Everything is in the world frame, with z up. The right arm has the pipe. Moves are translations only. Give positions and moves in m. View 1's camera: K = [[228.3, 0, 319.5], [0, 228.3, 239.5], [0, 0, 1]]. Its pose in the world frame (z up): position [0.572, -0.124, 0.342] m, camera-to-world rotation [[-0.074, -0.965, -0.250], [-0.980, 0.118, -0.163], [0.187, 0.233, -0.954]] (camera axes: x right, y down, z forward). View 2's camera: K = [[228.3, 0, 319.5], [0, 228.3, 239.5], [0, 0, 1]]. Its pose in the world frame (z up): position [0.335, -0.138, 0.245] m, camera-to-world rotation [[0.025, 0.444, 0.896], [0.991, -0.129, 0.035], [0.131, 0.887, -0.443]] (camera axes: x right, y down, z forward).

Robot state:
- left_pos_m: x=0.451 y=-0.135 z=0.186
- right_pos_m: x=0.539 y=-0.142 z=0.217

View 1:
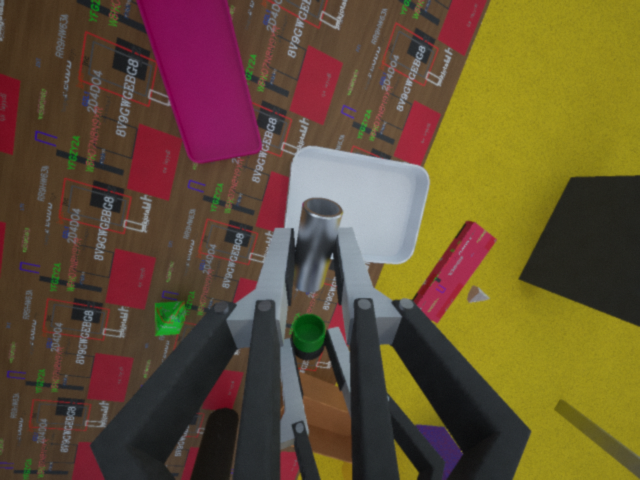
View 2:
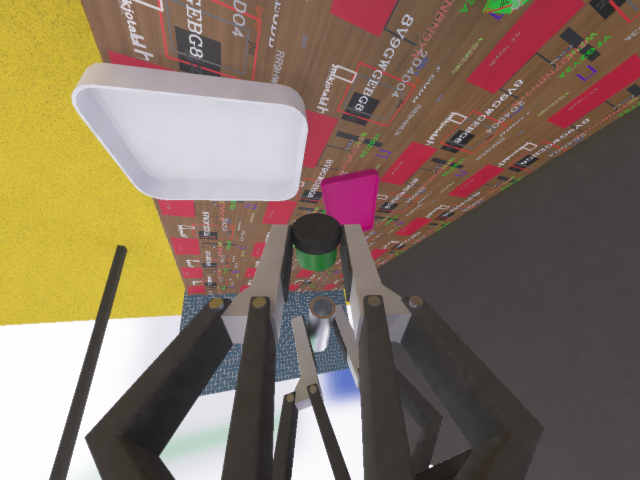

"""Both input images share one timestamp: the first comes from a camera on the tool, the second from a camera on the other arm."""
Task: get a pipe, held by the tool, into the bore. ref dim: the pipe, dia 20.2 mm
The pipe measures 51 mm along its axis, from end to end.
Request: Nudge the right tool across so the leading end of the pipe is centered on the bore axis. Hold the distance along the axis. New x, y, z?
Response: x=0.539 y=-0.146 z=0.216

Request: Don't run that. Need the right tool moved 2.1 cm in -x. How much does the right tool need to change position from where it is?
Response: x=-0.021 y=0.000 z=0.000
